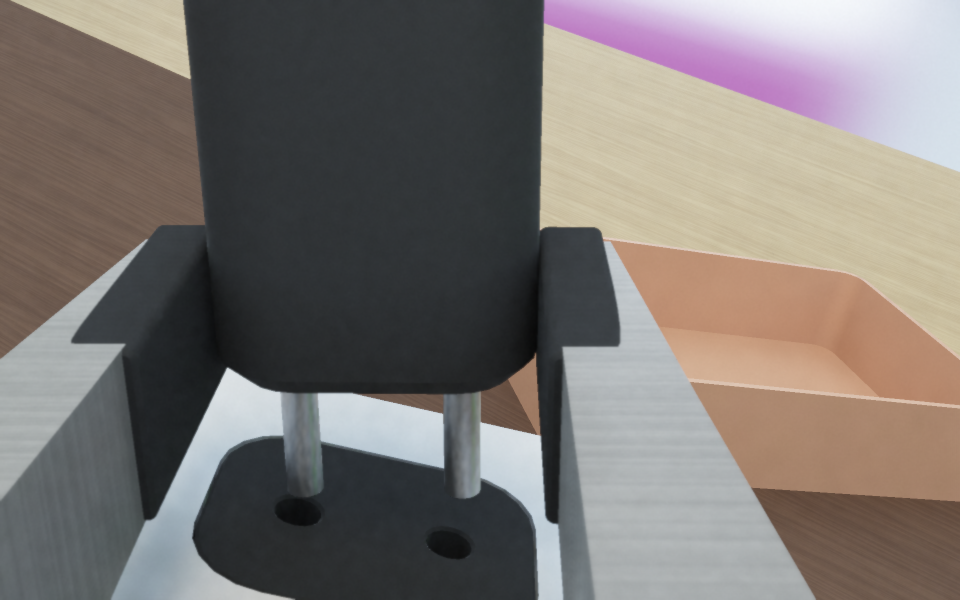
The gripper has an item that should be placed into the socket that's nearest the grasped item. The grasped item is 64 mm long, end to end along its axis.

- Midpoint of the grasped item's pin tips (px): (384, 491)
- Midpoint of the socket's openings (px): (374, 526)
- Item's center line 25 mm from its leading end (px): (376, 302)
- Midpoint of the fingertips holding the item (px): (380, 297)
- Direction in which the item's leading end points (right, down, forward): [0.00, 0.92, 0.40]
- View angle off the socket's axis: 55 degrees
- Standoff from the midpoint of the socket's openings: 5 mm
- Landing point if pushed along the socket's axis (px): (375, 526)
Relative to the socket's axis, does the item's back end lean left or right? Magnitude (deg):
14 degrees left
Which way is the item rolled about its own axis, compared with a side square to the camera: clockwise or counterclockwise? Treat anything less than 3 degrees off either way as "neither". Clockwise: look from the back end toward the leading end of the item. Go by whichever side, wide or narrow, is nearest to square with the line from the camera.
Clockwise
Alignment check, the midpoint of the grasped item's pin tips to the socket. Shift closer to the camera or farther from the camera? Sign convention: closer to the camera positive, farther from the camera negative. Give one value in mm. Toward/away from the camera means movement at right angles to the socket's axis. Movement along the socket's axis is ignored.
0
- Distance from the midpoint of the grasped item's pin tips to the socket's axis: 0 mm
